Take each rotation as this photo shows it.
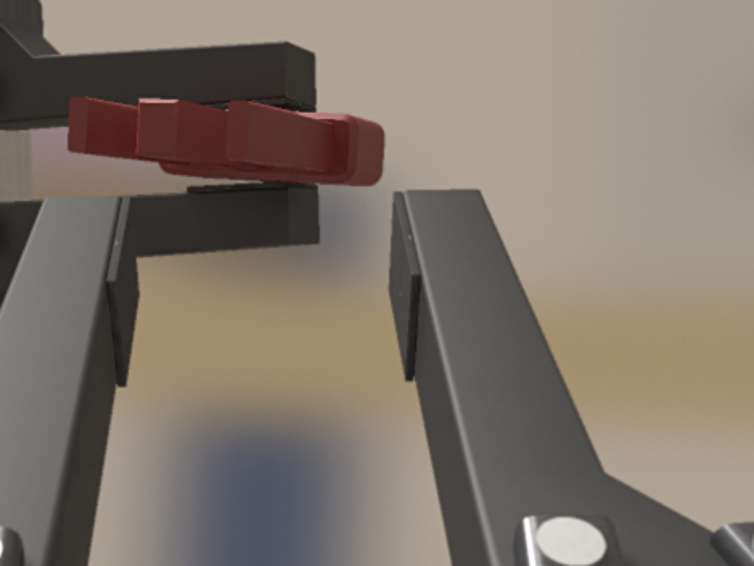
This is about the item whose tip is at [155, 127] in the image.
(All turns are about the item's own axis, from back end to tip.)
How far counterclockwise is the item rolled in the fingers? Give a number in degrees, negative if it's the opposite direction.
-6
